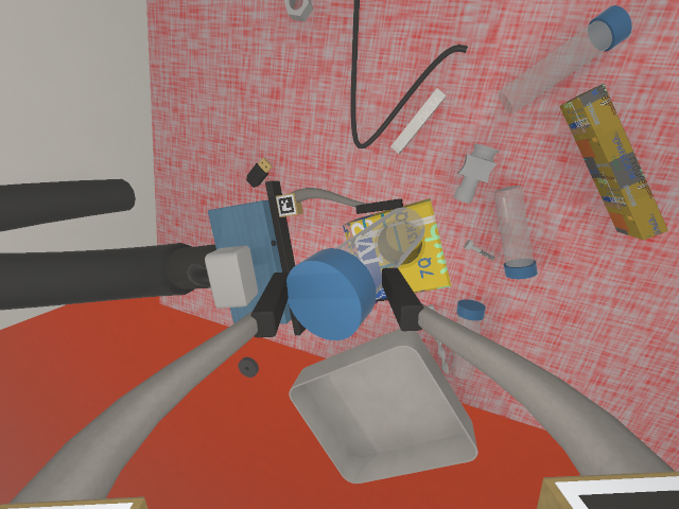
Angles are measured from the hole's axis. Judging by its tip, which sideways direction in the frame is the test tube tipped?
Right
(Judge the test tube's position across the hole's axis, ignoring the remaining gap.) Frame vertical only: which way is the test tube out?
Toward the top
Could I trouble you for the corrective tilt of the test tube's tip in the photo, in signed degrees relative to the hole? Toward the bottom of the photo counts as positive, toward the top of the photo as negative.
+9°
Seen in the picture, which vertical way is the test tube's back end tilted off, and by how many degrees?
Down, 9°
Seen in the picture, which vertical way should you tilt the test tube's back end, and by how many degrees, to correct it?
Up, 9°
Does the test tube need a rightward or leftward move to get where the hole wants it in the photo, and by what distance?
Leftward, 3.3 mm
